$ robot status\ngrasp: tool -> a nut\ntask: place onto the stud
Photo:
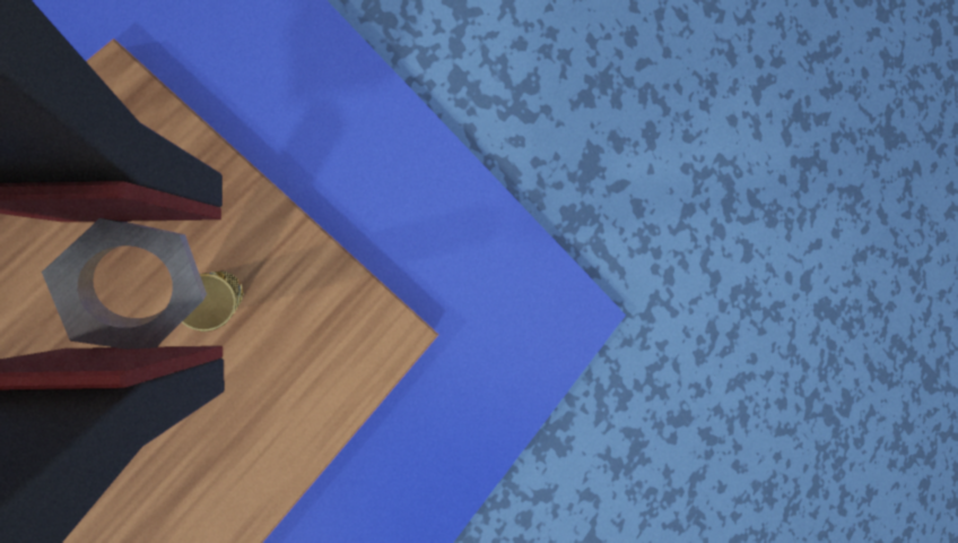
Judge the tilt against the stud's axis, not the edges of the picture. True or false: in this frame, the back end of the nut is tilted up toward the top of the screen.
False

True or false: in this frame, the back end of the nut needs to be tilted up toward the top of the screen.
True

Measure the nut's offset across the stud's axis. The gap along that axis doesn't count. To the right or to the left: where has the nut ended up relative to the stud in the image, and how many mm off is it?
To the left, 7.7 mm

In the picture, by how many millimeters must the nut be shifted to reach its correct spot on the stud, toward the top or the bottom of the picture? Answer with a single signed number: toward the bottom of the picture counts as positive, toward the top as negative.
+4.1 mm

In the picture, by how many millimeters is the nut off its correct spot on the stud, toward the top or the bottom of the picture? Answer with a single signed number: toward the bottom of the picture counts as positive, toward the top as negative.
-4.1 mm

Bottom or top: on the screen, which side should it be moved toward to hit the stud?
bottom

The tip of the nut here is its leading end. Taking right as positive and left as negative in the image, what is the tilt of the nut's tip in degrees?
-2°
